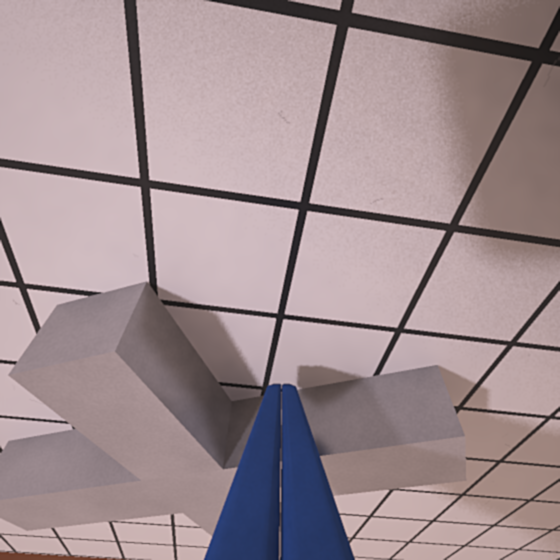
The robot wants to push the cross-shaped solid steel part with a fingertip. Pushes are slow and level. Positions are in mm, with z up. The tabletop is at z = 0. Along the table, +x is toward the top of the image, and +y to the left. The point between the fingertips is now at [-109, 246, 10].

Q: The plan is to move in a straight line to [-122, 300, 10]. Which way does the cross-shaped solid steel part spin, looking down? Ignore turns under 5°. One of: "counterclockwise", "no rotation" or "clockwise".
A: counterclockwise
